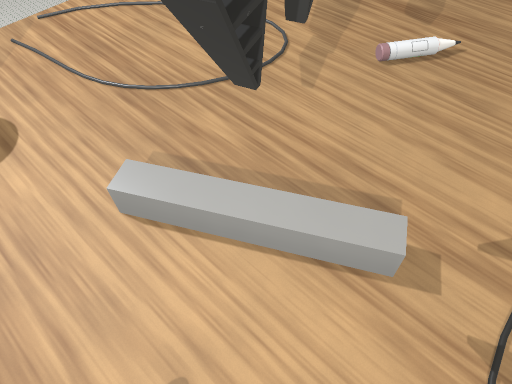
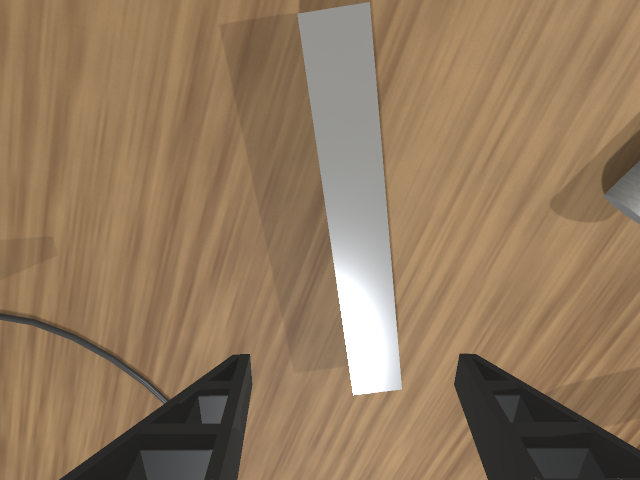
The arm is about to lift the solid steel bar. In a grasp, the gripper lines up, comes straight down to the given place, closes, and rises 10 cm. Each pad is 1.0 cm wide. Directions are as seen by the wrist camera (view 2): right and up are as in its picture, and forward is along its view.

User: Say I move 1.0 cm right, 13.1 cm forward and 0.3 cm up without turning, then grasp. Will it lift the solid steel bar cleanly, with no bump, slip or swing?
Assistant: No.

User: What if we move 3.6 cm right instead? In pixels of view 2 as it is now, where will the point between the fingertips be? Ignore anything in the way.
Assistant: (500, 369)

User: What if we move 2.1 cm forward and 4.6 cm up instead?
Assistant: (348, 188)

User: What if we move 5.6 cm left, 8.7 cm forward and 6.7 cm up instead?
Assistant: (212, 161)

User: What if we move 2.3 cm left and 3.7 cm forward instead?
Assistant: (276, 336)

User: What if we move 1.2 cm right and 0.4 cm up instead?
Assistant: (405, 352)

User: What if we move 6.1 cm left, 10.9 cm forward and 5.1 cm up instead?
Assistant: (214, 200)

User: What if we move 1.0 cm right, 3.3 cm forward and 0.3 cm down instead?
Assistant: (378, 348)

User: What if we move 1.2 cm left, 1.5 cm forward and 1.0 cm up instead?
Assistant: (308, 318)
